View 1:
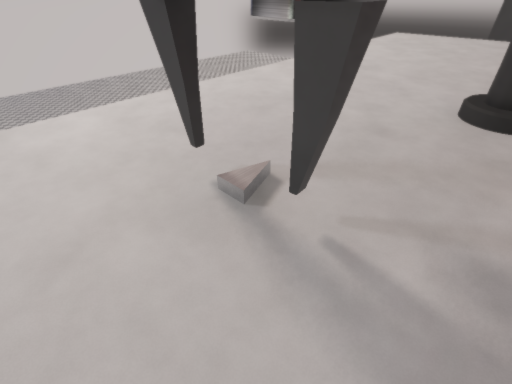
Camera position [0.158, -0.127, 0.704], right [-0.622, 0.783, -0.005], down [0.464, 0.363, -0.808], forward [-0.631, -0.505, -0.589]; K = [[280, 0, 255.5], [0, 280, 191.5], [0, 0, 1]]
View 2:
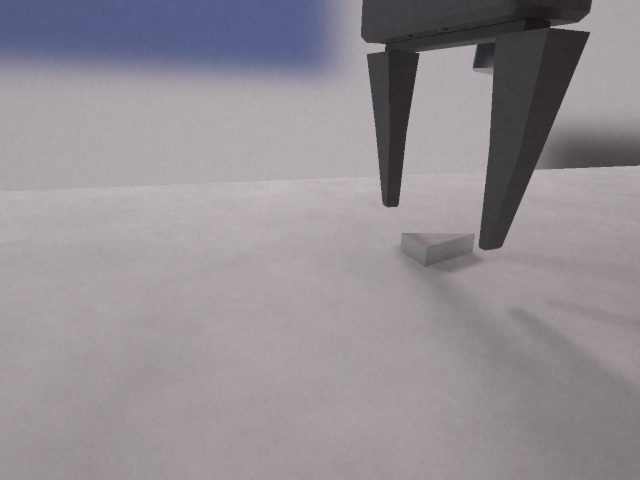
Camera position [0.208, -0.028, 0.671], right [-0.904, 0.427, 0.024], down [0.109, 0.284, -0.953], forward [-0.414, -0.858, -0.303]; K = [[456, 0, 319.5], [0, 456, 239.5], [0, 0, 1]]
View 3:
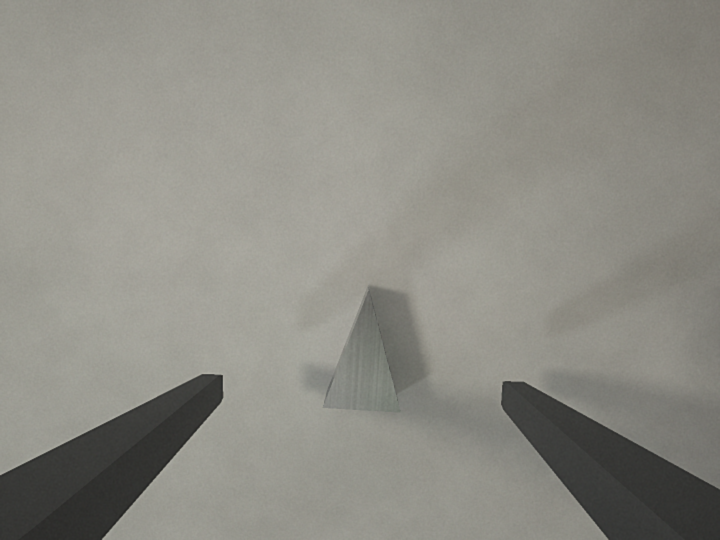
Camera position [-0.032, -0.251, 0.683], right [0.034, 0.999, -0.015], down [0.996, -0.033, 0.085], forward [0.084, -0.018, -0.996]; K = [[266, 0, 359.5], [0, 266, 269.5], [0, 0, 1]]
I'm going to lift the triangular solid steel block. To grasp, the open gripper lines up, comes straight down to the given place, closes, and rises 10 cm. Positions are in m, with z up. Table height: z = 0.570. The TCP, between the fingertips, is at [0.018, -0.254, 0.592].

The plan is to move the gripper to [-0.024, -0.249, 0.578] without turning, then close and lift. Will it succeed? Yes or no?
No

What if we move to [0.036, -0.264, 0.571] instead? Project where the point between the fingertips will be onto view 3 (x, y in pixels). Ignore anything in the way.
[340, 404]

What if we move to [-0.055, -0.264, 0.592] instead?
[324, 179]

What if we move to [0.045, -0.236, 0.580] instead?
[406, 434]

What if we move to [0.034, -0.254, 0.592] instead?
[362, 432]

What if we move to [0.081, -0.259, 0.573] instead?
[354, 502]

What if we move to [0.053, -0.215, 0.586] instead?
[464, 464]
